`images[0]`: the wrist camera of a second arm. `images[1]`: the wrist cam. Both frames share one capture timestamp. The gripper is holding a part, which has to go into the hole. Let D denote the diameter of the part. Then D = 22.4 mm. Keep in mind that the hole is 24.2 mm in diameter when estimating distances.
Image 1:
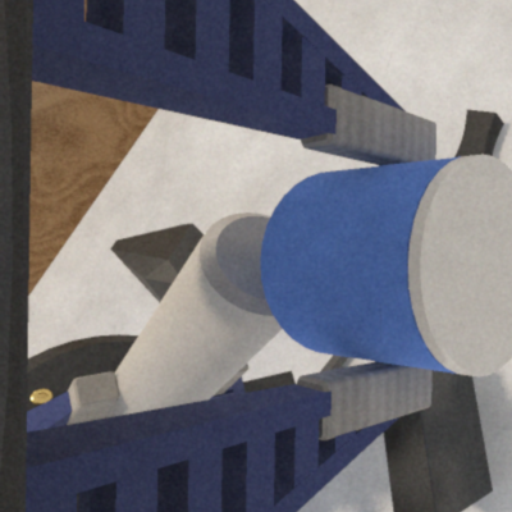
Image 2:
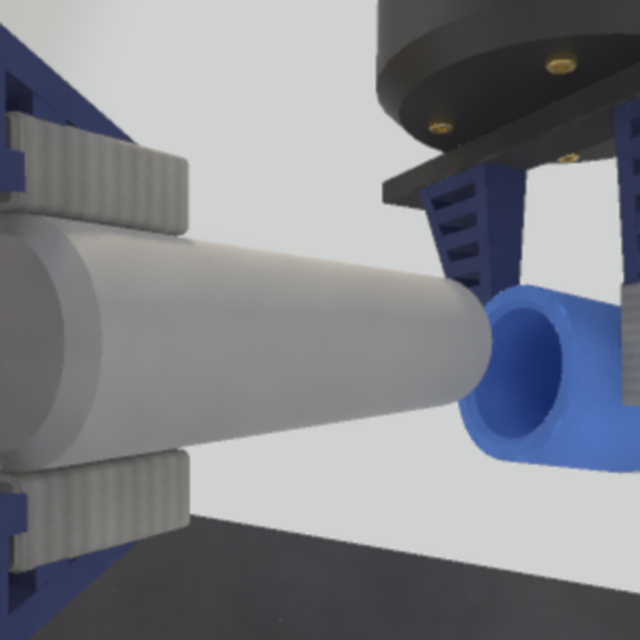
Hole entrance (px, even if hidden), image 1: (343, 263)
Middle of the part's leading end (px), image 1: (269, 257)
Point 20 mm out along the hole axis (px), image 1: (272, 261)
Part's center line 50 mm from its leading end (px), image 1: (188, 354)
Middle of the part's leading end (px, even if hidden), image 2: (435, 341)
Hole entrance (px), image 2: (509, 371)
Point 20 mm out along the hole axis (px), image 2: (418, 356)
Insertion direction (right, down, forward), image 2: [0.88, 0.14, 0.45]
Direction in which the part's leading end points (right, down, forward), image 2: [0.55, -0.01, 0.84]
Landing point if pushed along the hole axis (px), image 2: (508, 355)
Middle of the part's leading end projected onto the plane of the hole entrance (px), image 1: (329, 258)
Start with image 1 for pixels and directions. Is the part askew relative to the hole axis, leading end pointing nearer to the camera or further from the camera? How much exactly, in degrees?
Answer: Nearer, 11 degrees
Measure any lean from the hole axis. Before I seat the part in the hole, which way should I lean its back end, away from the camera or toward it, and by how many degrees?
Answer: Toward the camera, by 11 degrees.
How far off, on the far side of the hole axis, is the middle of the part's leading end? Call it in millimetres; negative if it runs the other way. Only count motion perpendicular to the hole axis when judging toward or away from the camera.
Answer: -3
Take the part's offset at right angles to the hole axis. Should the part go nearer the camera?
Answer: No
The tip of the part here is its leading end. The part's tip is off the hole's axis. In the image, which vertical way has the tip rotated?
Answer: Up
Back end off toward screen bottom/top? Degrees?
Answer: Toward screen bottom, 29°
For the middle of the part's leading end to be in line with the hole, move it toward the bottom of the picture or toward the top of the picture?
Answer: Down
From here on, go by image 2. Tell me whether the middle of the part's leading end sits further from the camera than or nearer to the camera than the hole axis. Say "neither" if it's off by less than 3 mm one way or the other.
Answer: neither
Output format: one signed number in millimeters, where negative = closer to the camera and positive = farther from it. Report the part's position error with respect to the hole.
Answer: 1
